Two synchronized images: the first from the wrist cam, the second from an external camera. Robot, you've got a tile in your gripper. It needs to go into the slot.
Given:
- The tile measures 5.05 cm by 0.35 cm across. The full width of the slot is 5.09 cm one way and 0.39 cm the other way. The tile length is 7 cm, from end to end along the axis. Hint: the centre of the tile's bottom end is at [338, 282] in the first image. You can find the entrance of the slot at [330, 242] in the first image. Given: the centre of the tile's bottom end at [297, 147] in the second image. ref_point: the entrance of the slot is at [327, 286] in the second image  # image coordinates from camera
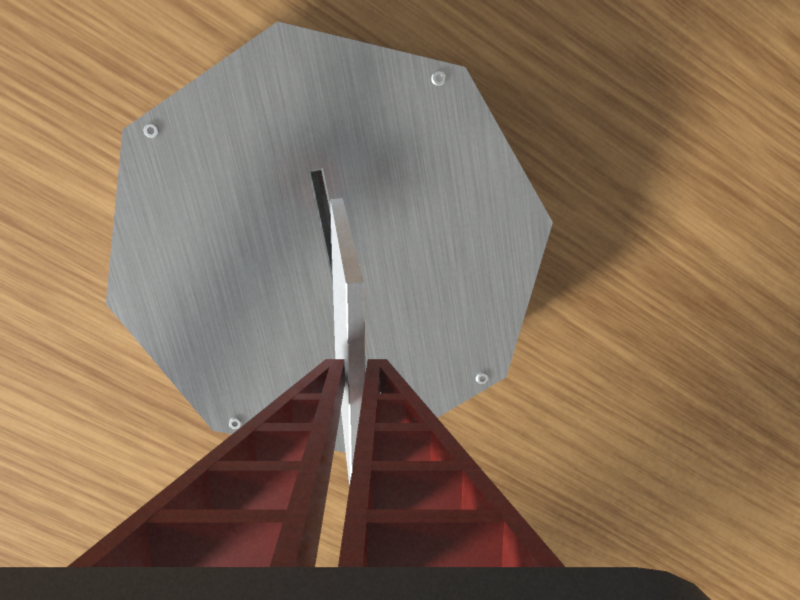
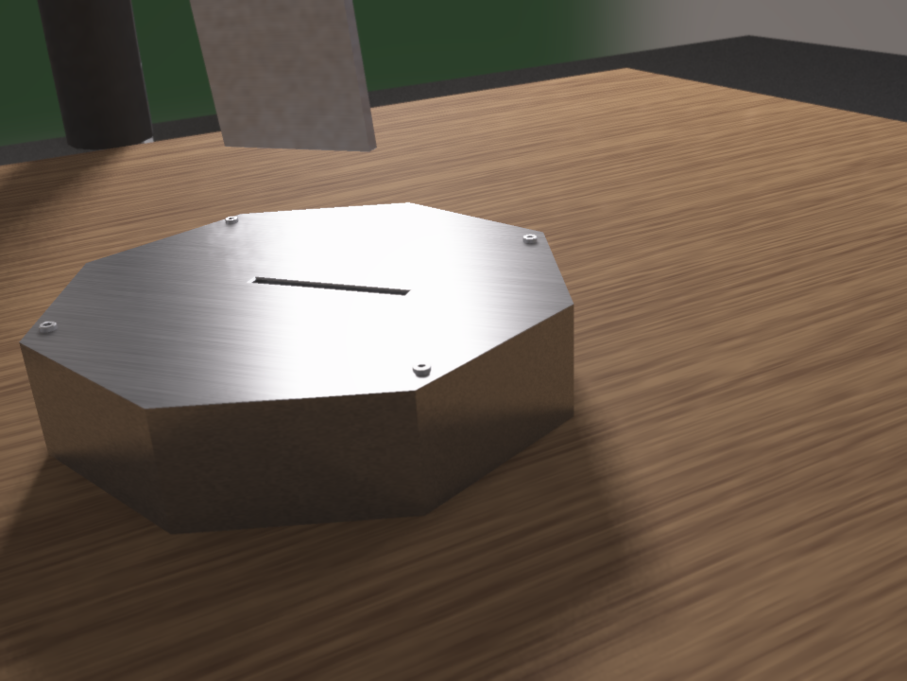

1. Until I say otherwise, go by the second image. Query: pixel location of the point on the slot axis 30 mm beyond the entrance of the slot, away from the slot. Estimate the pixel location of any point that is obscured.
[315, 187]
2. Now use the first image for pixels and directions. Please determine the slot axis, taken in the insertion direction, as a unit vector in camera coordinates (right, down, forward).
[-0.06, -0.33, 0.94]
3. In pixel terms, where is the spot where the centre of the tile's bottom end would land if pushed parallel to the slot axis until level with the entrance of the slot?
[341, 246]
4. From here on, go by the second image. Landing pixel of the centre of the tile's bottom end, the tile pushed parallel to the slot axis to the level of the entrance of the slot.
[315, 289]
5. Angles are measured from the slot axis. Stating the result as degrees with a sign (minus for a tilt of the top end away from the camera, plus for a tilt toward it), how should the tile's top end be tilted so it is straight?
-2°
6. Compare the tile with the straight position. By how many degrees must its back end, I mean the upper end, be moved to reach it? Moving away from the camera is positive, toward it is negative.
+2°
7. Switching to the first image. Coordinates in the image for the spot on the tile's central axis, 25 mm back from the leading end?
[343, 314]
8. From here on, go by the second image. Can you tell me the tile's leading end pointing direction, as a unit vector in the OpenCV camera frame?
[0.13, 0.88, 0.45]
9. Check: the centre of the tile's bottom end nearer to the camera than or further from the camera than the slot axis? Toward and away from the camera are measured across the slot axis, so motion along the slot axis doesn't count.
nearer
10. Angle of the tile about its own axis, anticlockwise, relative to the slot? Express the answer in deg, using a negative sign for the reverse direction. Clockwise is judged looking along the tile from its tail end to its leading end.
-10
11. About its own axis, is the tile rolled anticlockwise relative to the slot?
no
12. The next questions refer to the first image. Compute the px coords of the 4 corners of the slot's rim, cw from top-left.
[310, 172], [321, 170], [350, 307], [339, 309]
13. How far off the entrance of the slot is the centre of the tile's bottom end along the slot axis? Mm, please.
42.3 mm
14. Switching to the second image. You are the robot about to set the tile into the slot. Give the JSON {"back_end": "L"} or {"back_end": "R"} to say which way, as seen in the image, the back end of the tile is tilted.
{"back_end": "L"}
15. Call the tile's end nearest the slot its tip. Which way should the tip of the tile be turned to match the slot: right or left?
Left
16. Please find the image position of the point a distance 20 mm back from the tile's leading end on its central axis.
[282, 74]
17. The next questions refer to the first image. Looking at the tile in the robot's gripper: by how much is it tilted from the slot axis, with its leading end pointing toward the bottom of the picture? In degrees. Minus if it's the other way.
-2
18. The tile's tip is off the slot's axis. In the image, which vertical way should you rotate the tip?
Down
